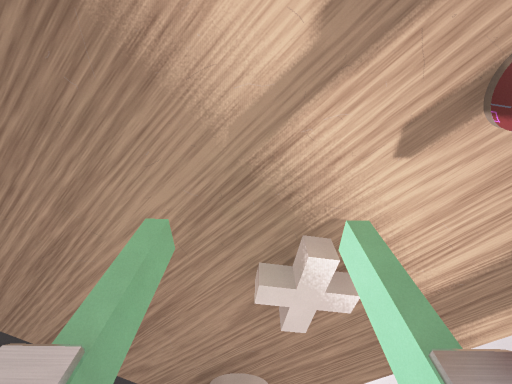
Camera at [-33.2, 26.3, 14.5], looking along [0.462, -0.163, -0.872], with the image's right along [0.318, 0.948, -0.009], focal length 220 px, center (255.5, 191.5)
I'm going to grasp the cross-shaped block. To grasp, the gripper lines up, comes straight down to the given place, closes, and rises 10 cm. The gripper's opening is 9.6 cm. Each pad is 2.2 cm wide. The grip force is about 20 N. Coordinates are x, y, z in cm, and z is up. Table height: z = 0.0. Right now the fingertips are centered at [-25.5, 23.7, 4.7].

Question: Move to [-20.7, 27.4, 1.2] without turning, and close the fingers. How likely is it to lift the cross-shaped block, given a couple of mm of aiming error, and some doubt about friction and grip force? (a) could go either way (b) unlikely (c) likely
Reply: a
